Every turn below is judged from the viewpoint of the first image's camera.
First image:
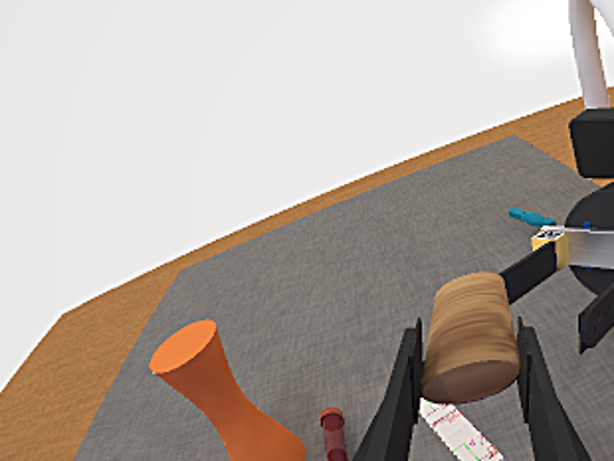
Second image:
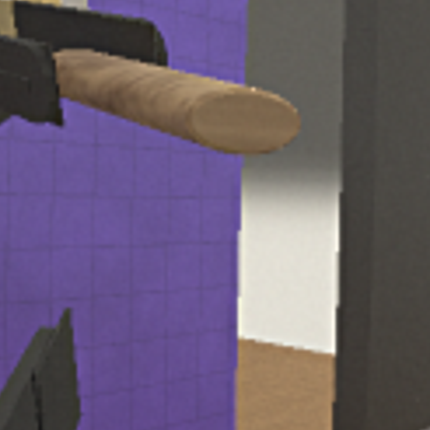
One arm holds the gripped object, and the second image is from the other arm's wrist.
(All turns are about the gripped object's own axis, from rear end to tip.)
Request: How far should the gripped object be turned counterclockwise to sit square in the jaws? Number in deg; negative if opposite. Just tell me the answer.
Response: -18
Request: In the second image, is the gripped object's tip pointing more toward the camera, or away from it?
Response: toward
